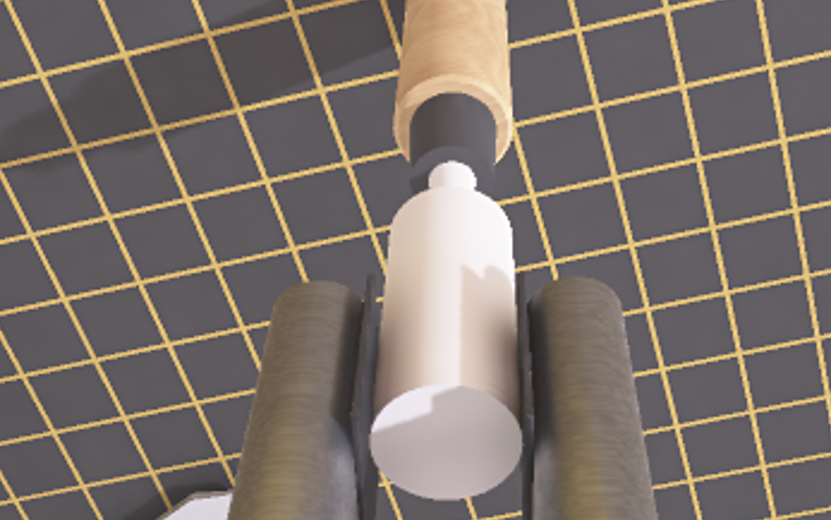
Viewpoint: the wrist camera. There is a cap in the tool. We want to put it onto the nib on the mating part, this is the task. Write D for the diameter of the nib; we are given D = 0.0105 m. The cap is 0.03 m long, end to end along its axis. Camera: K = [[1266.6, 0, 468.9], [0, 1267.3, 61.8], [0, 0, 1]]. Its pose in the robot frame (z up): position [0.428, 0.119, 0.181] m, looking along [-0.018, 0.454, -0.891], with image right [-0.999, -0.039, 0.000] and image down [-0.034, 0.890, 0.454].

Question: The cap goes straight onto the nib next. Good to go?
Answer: Yes. It's lined up and straight, so guide it straight on.
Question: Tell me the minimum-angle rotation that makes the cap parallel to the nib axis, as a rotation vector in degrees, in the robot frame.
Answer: [0, 0, 0]
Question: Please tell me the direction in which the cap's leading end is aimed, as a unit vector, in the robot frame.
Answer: [0.00, 0.00, -1.00]
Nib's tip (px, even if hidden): [451, 220]
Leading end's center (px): [450, 236]
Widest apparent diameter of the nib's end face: 29 px
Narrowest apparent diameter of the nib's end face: 24 px
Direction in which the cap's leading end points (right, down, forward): [0.00, -0.45, 0.89]
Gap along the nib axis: 2.9 mm
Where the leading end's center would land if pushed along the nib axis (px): [451, 220]
